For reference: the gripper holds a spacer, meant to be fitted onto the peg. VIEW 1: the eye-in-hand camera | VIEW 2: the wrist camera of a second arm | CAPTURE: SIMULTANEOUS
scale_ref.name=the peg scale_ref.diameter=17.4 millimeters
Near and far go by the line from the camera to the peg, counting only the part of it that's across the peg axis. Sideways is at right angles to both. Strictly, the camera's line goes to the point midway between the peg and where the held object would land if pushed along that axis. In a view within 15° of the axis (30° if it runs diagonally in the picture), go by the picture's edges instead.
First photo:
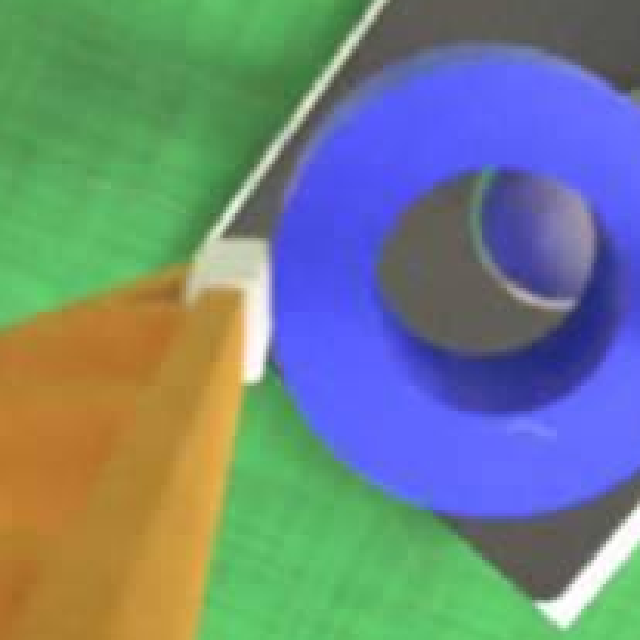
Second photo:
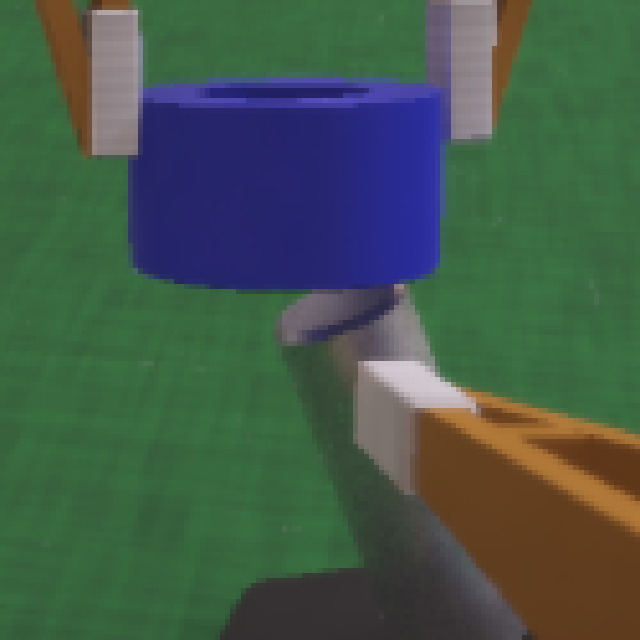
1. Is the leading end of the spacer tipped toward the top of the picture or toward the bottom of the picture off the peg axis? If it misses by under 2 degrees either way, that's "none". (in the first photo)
up
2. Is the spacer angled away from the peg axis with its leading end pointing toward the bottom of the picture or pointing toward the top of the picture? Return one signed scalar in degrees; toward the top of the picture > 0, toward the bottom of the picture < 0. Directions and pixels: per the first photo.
+12
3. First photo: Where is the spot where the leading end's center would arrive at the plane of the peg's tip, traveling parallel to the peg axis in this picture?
(506, 230)
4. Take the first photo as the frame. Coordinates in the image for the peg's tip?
(554, 222)
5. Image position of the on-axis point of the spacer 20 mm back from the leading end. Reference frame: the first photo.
(497, 291)
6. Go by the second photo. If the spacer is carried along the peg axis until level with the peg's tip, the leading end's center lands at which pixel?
(305, 320)
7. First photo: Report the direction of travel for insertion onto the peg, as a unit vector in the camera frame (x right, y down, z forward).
[0.35, -0.10, 0.93]
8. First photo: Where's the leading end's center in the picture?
(481, 244)
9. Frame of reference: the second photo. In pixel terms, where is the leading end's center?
(282, 261)
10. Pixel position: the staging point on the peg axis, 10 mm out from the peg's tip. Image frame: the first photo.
(525, 240)
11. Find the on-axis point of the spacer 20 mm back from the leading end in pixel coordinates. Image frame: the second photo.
(282, 97)
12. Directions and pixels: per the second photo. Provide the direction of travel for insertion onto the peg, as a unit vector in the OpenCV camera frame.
[0.38, 0.90, 0.20]
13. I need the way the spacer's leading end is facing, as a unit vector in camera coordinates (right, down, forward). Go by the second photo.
[0.03, 0.99, 0.16]
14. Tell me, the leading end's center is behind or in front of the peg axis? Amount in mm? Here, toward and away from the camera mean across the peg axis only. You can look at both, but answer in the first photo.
behind, 5 mm
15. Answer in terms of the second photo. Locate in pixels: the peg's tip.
(336, 302)
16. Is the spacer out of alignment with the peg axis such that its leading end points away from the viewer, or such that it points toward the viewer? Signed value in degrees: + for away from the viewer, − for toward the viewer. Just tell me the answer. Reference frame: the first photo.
+18
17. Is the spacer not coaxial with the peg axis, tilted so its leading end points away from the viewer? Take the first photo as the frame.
yes
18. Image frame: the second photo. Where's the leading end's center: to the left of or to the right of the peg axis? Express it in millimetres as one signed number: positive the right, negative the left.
-4
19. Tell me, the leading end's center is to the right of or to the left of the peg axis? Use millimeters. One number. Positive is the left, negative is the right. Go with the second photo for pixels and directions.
+4
